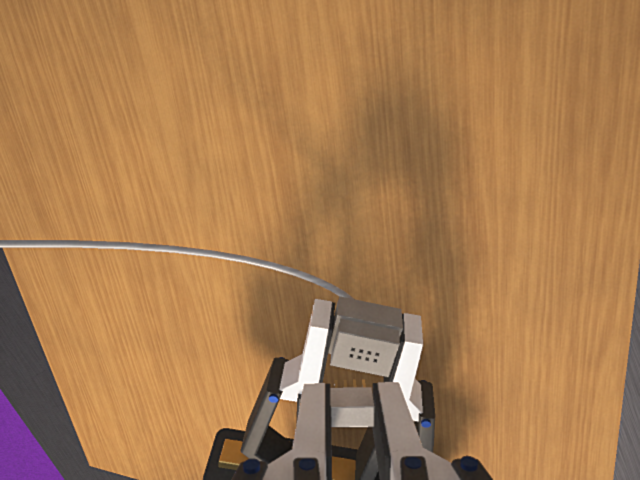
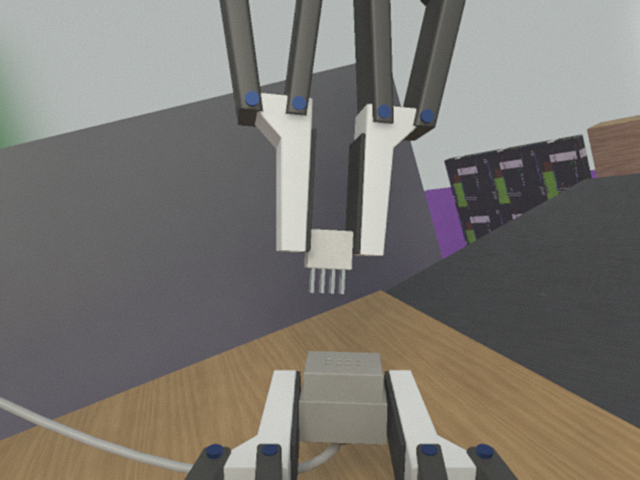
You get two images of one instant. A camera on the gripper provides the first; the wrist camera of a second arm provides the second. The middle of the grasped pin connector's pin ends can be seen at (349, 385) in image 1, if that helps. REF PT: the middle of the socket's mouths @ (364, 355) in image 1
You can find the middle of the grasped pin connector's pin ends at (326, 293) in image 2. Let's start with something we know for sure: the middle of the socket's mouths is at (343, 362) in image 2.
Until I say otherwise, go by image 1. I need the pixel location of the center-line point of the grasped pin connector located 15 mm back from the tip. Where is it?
(351, 407)
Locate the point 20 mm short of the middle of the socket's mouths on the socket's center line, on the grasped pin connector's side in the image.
(363, 388)
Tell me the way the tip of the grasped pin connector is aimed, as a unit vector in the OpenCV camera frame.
[0.01, -0.26, 0.96]
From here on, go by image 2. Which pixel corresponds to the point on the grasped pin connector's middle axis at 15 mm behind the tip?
(328, 249)
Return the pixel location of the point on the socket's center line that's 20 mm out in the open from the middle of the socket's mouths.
(344, 306)
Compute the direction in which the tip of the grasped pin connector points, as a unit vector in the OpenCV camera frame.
[-0.05, 1.00, -0.05]
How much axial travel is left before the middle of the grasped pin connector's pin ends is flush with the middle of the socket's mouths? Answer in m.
0.0235 m
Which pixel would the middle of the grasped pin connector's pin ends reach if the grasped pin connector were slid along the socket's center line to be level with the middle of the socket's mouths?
(325, 357)
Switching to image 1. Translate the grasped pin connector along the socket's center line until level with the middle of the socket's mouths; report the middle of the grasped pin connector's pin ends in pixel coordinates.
(351, 345)
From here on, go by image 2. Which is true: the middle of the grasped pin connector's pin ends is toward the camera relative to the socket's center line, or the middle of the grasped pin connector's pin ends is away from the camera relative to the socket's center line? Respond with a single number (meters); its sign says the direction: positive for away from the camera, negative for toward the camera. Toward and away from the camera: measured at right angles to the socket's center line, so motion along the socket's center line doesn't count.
0.0038
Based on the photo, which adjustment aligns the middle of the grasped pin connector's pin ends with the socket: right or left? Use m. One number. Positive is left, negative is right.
-0.0063
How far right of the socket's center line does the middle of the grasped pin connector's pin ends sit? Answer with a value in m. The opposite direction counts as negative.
-0.0063
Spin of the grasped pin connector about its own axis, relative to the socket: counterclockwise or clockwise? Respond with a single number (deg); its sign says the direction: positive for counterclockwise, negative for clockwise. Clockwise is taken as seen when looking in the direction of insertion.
12.5
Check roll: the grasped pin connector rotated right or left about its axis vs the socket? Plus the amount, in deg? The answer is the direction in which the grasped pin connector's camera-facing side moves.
12.5° right
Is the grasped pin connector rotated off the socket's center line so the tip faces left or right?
left
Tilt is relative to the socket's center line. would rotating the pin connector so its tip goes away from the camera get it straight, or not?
yes
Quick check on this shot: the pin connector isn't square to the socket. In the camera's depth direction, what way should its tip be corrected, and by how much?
Away from the camera, 13.4°
